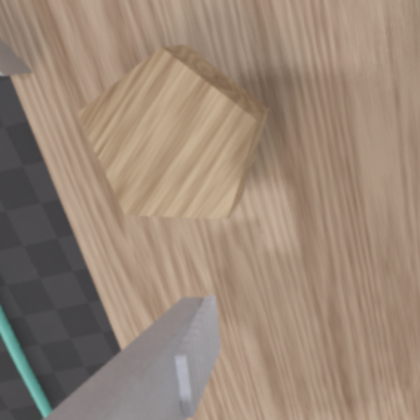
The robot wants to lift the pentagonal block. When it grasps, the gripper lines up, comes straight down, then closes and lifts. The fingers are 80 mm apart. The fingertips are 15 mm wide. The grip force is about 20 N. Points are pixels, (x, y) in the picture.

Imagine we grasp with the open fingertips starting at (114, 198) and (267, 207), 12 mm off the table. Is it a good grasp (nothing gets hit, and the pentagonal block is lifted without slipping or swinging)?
Yes
